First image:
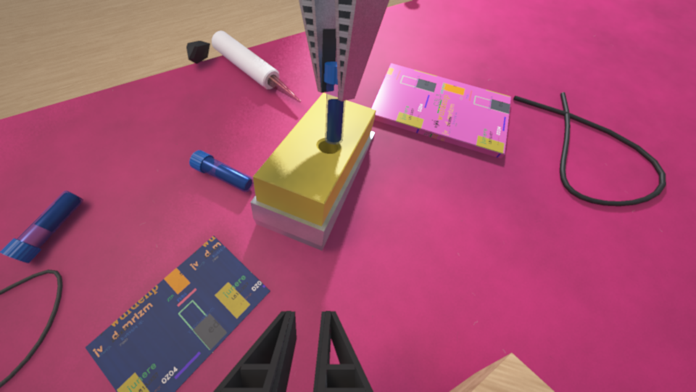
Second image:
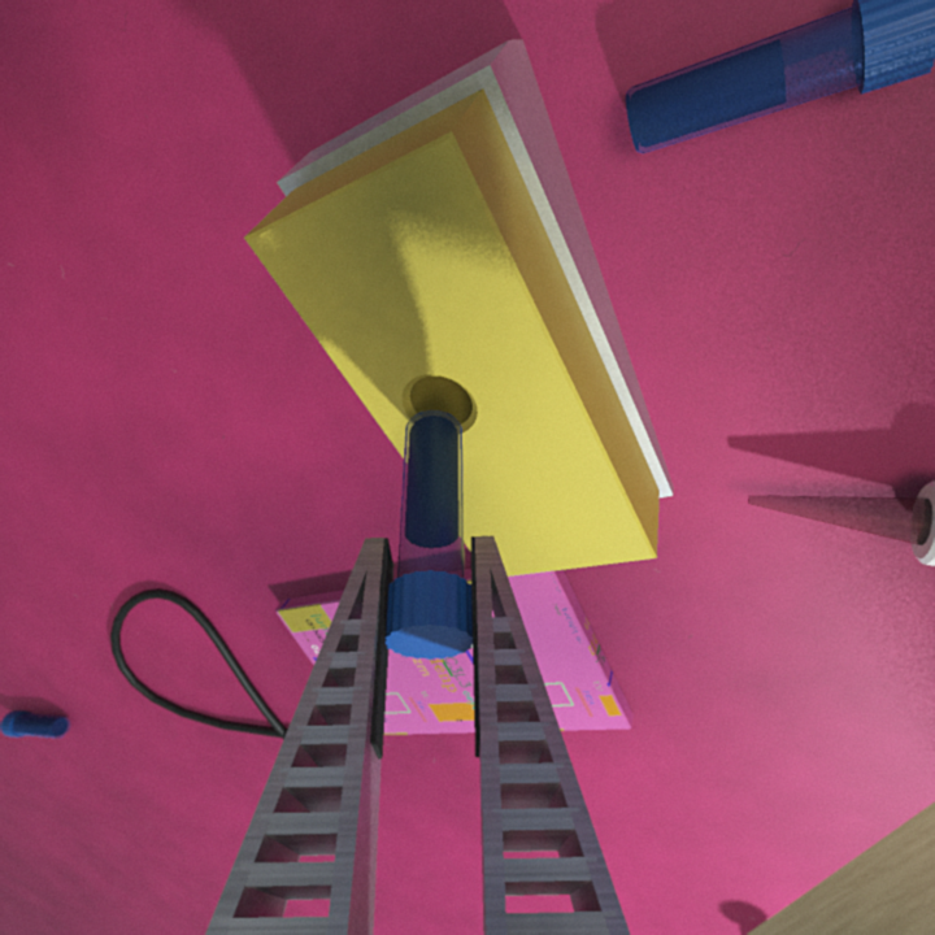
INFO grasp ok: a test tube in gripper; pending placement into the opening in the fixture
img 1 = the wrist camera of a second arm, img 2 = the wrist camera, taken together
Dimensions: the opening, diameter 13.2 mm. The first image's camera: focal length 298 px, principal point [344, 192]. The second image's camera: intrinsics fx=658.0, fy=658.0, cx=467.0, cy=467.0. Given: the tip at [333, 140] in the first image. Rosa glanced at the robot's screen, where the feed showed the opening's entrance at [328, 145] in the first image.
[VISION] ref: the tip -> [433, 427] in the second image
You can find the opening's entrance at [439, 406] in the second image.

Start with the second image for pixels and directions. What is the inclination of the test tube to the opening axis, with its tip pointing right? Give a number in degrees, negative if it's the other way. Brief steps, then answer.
Tip at [433, 427]
30 mm back along its center line: [431, 557]
If it were straight, that would be at [387, 539]
The difference has a component of 47.4 px right
At about 5.74 px/mm, that's 47.4 / 5.74 = 8.3 mm
Its tail end leans asin(8.3 / 30) = 16° that way, so its tip points left
Answer: -16

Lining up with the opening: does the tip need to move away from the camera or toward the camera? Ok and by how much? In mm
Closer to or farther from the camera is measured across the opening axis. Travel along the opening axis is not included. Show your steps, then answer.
The second image: tip at [433, 427], opening at [439, 406]
The first image: tip at [333, 140], opening at [328, 145]
Let g be the gap along the axis, d the offset away from the second image's camera, and s the offset to the right in the second image
s ≈ 0.6 mm
In the second image it looks 4.3 mm out along the axis: 0.67 g + 0.74 d = 4.3
In the first image it looks 2.9 mm across the axis (right is positive): 0.91 d - 0.42 s = 2.9
Solving: g = 2.6 mm, d = 3.5 mm
Answer: 3.5 mm toward

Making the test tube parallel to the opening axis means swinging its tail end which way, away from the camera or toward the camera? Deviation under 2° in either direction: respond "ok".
Toward
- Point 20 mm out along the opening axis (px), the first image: [331, 119]
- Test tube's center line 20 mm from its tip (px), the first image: [335, 110]
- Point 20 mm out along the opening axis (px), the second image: [410, 475]
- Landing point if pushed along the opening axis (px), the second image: [437, 418]
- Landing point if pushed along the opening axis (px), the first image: [333, 144]
